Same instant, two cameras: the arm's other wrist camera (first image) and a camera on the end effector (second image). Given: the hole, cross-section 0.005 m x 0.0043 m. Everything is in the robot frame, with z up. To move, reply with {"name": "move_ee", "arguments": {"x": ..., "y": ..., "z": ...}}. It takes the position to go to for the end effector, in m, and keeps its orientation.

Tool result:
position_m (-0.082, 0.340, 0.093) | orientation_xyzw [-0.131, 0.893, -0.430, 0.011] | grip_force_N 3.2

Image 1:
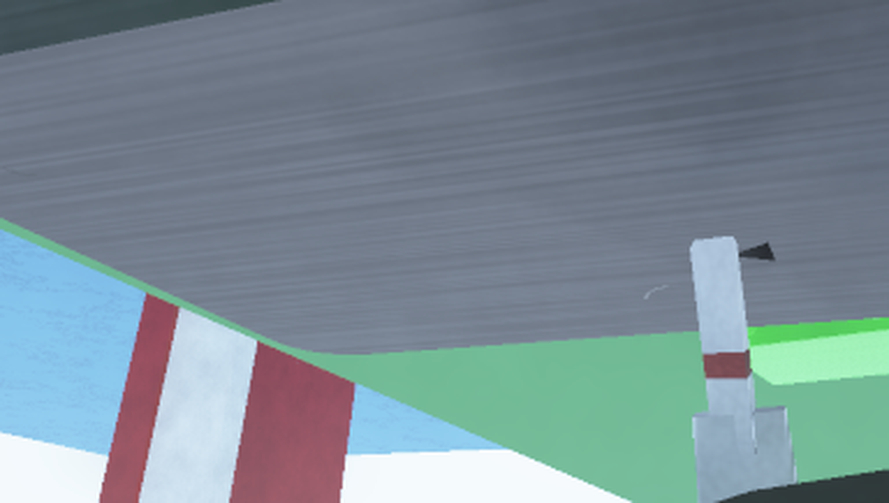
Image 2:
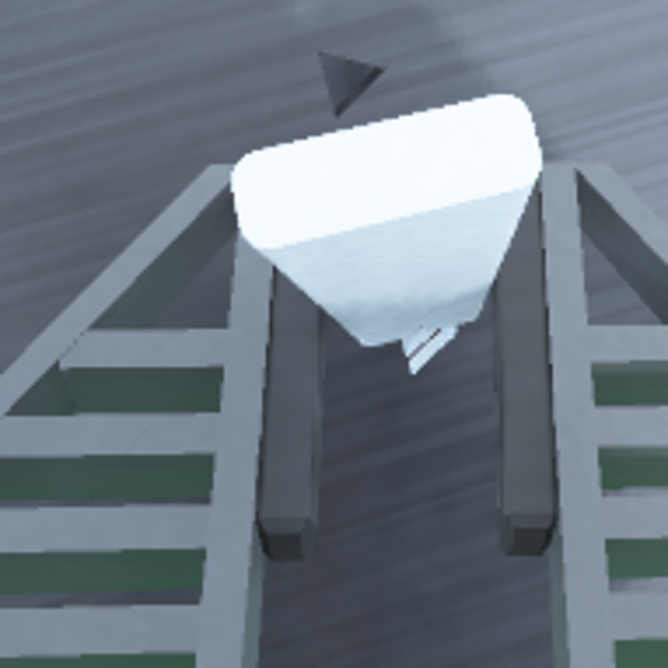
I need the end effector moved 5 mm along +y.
{"name": "move_ee", "arguments": {"x": -0.082, "y": 0.345, "z": 0.093}}
